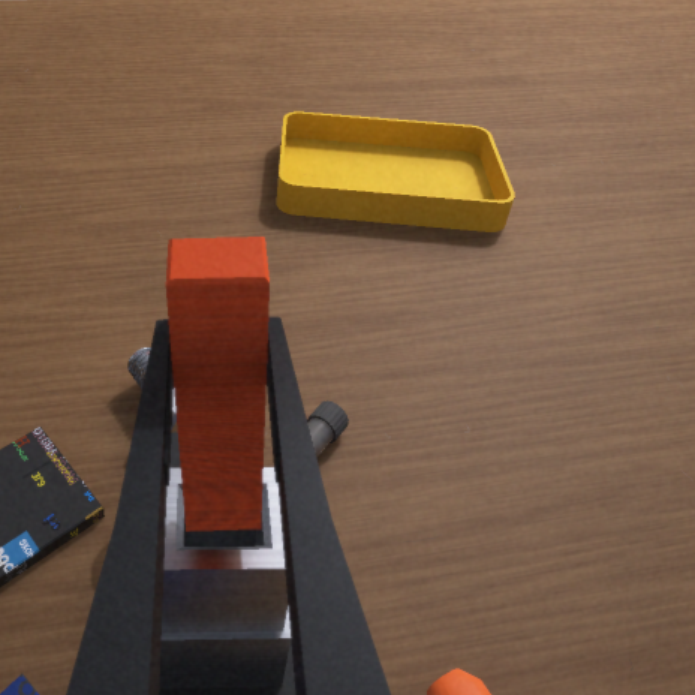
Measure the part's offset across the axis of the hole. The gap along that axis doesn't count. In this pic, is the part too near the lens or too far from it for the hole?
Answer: Too near

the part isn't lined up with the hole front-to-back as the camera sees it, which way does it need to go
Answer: back, away from the camera

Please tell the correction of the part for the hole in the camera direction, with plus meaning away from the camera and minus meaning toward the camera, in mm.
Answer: +2 mm

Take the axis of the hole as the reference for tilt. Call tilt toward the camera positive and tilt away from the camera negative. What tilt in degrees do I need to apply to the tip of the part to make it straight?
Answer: +2°

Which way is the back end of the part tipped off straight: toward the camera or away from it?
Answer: The back end is tipped toward the camera.

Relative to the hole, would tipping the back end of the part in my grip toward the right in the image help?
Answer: Yes
